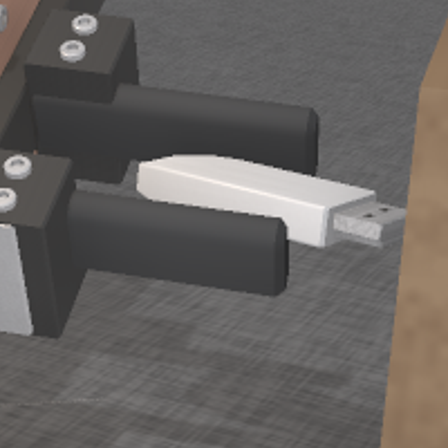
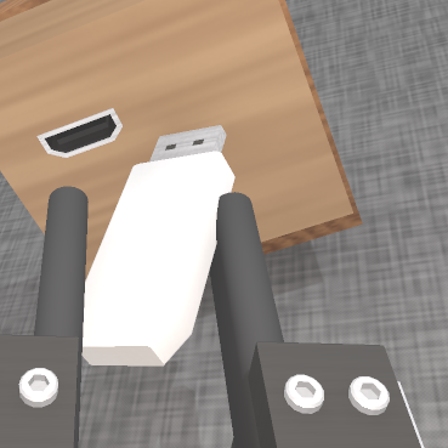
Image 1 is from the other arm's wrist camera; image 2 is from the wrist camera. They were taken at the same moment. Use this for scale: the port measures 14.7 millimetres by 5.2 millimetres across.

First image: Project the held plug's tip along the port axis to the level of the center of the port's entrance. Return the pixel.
(412, 232)
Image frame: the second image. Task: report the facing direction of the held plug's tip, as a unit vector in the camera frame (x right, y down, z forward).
[0.30, -0.66, 0.69]
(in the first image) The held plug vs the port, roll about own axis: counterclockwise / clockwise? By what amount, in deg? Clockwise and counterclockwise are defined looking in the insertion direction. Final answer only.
5° counterclockwise
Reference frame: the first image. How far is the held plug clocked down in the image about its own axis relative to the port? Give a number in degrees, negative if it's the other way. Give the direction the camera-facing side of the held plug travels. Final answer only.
-5
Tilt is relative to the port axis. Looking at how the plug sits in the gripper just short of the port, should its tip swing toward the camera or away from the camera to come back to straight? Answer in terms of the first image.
Its tip should swing 20° away from the camera.
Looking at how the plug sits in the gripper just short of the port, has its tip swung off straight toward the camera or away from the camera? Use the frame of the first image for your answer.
Its tip has swung 20° toward the camera.
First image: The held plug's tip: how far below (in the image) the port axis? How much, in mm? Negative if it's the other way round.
13.9
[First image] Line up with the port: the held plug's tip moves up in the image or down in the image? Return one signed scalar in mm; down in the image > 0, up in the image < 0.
-13.9
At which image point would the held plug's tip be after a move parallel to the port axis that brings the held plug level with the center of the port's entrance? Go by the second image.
(193, 130)
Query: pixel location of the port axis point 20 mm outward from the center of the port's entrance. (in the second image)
(79, 201)
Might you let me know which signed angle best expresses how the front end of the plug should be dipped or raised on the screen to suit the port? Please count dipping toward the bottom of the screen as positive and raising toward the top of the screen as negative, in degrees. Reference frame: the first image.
-5°
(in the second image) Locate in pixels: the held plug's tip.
(194, 138)
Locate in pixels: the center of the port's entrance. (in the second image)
(82, 135)
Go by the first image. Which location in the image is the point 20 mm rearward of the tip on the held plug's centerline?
(296, 206)
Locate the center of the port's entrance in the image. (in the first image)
(427, 155)
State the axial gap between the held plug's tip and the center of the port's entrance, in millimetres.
2.6
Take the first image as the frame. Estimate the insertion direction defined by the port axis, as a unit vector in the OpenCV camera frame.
[0.98, 0.13, -0.17]
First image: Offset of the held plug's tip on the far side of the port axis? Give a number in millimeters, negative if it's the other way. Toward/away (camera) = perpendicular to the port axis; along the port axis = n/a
-17.9
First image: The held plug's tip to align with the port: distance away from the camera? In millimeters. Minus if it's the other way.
17.9
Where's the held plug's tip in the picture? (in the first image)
(397, 230)
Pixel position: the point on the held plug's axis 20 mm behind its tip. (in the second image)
(168, 212)
